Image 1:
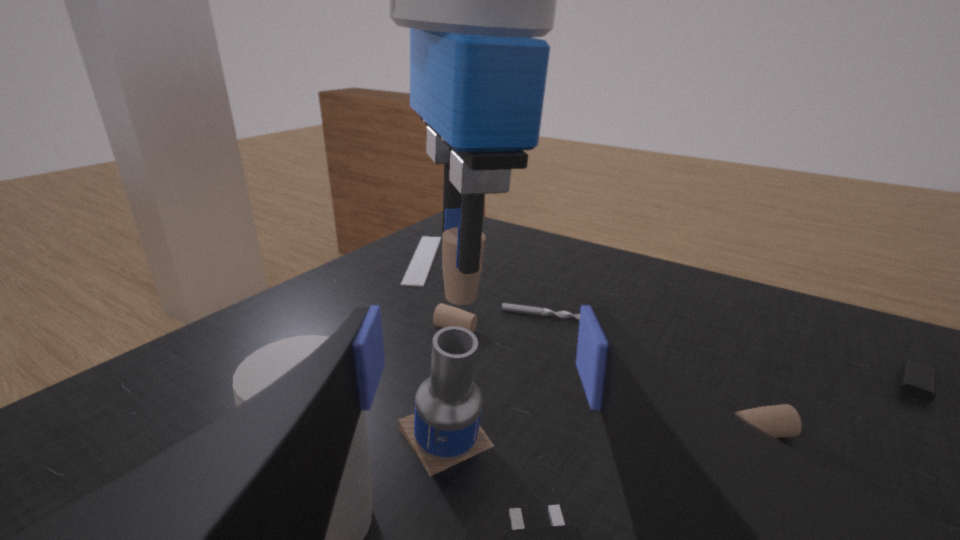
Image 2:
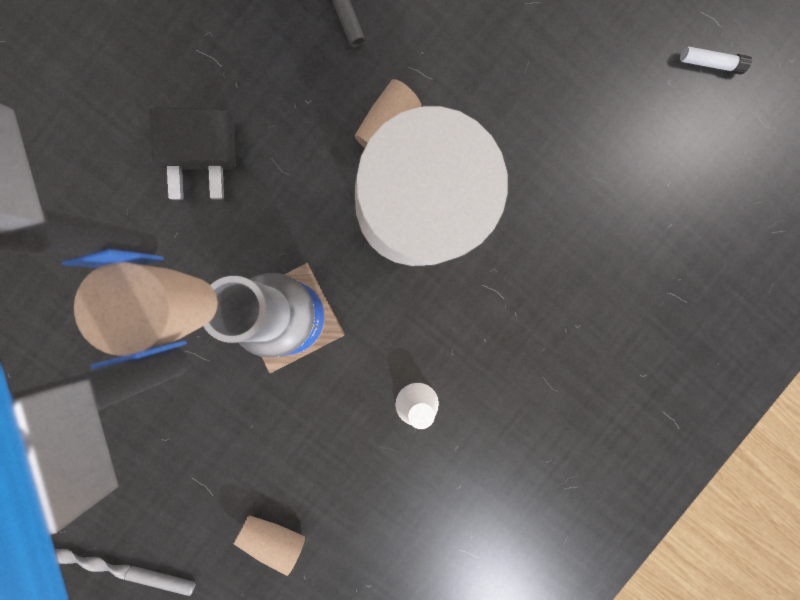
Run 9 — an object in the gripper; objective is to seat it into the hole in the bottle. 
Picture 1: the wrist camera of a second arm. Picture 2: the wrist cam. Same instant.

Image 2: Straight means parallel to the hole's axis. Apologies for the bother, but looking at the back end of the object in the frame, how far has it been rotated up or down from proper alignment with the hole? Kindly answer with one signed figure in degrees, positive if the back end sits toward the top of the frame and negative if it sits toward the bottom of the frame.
-6°

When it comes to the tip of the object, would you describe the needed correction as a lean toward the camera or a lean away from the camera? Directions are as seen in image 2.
Toward

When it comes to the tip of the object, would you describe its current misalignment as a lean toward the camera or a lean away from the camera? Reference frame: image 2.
Away

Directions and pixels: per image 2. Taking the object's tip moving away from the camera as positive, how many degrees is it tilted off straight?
3°
